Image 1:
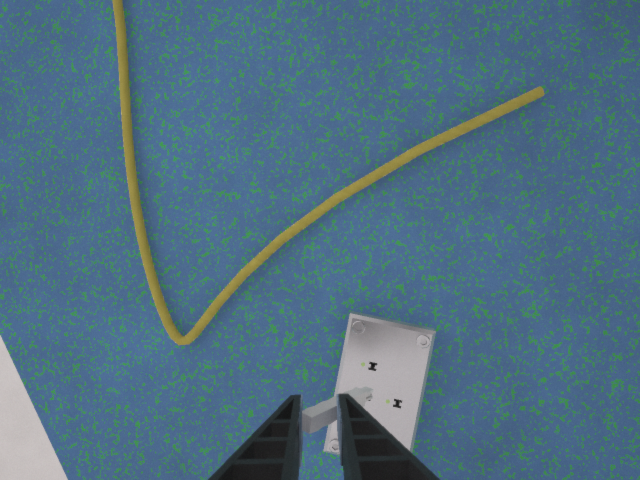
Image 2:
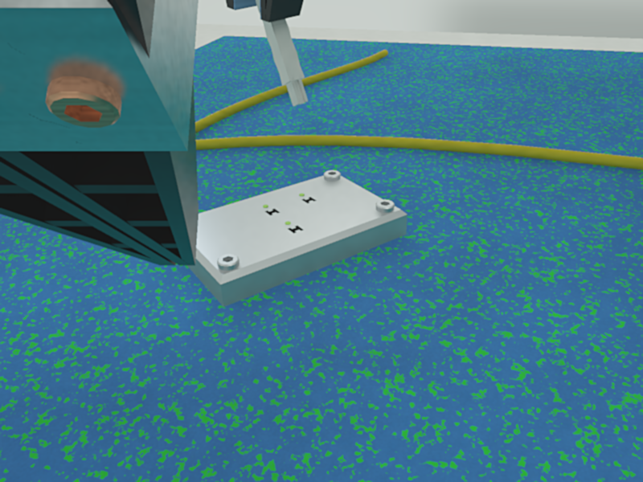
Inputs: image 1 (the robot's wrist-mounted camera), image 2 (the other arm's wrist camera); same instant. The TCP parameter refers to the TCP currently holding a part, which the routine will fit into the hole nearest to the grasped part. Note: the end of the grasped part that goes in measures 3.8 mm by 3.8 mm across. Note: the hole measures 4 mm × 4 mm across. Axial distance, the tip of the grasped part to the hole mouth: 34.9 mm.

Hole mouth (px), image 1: [372, 366]
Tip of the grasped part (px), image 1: [369, 392]
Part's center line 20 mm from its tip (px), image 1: [343, 404]
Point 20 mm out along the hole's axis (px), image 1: [372, 379]
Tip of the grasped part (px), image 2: [300, 103]
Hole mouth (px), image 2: [308, 200]
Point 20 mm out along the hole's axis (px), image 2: [306, 147]
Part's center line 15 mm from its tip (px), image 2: [286, 58]
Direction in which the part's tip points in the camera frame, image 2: [0.31, 0.94, 0.13]
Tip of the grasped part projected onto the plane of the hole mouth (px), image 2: [304, 199]
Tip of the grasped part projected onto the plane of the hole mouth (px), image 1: [369, 367]
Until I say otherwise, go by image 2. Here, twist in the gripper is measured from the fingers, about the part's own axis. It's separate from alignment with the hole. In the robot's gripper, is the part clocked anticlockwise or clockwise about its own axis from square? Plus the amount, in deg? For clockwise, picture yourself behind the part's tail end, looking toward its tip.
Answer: Hard to tell from this view: probably between 31.0° clockwise and 1.0° clockwise. I'd look again from closer, or from another side.
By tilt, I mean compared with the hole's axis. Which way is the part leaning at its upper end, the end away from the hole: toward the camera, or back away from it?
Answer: Back away from it
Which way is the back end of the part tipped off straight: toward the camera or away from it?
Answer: The back end is tipped away from the camera.
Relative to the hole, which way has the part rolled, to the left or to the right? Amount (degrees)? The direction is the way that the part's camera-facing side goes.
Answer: Hard to tell from this view: probably between 3.0° left and 27.0° right. I'd look again from closer, or from another side.
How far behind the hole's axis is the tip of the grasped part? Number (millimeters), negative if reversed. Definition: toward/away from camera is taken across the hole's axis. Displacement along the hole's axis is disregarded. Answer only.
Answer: 1
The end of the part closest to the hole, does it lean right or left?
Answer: It leans right.
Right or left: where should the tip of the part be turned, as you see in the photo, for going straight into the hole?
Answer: left
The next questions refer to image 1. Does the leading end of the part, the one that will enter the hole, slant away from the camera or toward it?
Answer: away
